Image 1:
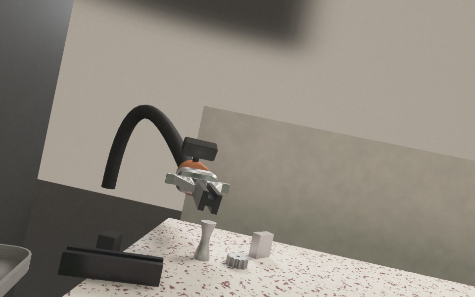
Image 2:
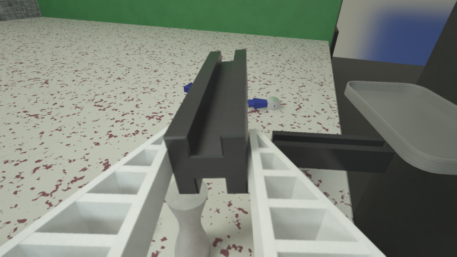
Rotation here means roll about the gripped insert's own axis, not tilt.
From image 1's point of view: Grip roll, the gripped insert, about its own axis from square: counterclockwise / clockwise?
clockwise
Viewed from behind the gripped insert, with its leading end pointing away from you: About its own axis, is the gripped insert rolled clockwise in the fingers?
no
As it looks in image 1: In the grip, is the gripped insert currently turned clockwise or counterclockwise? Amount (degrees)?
clockwise, 6 degrees
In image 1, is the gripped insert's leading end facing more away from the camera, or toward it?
toward
